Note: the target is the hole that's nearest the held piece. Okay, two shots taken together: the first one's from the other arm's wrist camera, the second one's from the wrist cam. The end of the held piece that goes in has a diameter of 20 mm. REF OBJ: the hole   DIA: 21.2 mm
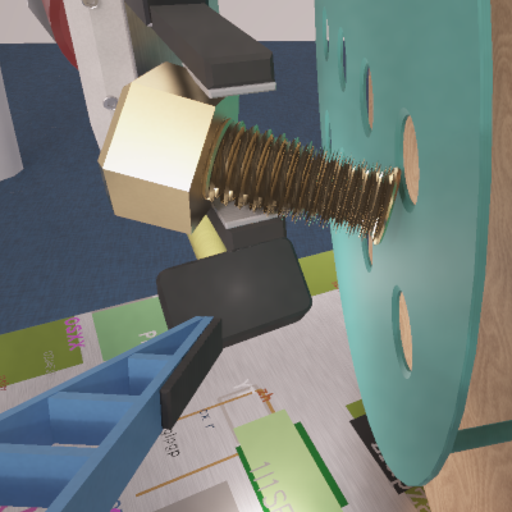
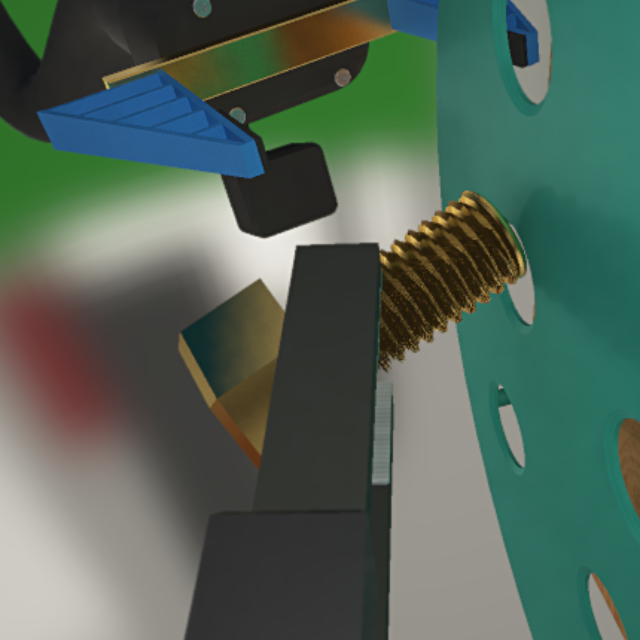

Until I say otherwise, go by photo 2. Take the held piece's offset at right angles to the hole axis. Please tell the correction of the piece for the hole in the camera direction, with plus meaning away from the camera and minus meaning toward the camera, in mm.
+8.0 mm

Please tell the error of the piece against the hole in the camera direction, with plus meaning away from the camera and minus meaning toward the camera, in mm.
-8.0 mm

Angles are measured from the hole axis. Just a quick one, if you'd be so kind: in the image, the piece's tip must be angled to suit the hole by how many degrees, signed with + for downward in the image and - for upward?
+21°

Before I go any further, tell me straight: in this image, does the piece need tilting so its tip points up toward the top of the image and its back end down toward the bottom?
No

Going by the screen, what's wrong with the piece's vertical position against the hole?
It's high

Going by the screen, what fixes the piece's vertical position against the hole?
Bring it lower

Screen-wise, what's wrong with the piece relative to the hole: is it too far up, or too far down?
It's too far up on the screen.
